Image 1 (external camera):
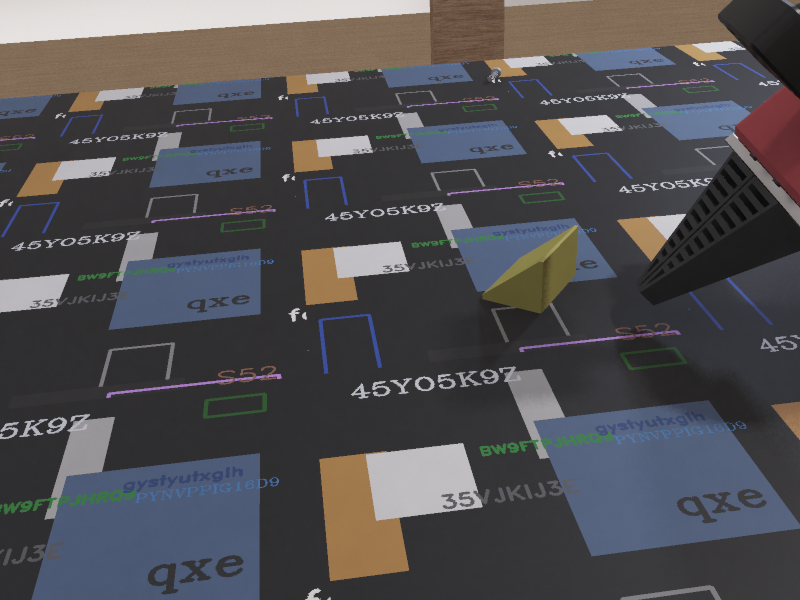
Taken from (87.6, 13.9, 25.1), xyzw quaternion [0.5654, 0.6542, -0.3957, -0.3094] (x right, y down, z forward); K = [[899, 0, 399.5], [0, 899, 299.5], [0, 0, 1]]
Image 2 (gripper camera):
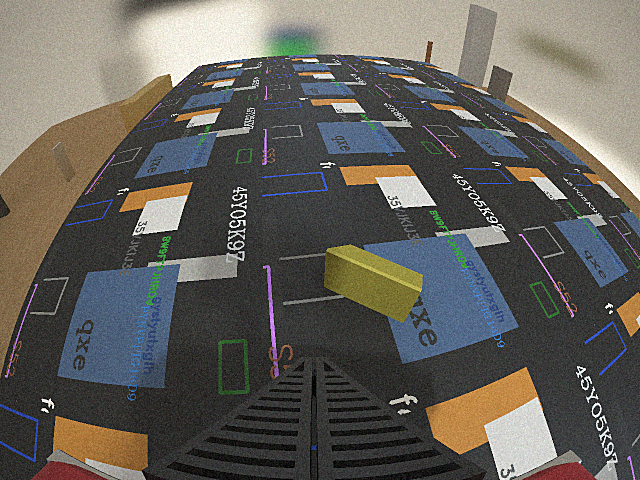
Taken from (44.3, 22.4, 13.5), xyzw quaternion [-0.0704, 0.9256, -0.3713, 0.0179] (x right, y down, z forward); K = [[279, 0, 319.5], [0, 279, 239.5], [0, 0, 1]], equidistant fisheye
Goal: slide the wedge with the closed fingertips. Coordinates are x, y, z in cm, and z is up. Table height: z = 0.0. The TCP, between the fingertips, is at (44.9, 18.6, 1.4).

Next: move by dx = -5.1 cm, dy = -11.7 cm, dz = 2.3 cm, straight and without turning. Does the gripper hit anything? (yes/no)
yes

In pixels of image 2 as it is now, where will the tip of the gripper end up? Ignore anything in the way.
(420, 183)
